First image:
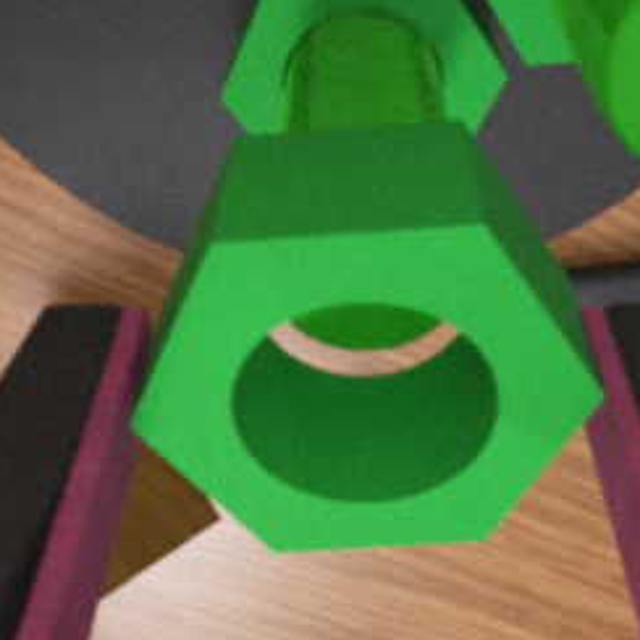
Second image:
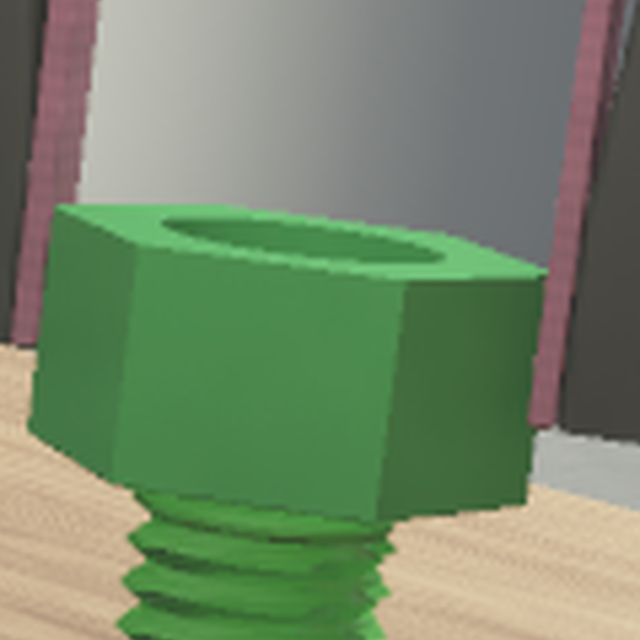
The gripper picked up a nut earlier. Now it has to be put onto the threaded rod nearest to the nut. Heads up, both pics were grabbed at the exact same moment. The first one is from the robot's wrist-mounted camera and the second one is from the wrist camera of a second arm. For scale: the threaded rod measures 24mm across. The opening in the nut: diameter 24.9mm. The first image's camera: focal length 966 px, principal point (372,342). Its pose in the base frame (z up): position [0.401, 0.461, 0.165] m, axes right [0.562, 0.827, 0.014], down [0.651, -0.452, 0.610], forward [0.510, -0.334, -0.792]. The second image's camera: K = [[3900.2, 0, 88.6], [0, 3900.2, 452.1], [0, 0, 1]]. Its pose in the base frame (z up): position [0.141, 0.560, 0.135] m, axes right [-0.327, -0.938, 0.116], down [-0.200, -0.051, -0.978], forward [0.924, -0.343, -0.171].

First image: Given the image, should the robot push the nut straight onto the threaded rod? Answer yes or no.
Yes. It's lined up and straight, so guide it straight on.
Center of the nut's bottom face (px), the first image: (363,287)
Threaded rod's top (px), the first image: (366,274)
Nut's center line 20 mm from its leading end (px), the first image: (365,408)
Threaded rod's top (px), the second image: (266,496)
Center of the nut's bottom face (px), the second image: (273,470)
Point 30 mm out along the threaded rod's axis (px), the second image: (309,155)
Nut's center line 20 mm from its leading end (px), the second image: (302,244)
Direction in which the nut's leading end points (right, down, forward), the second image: [-0.11, 0.98, 0.17]
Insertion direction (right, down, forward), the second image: [-0.12, 0.98, 0.17]
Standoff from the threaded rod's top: 2.3 mm
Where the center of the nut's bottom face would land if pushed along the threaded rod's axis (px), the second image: (270,496)
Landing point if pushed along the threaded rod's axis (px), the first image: (363,276)
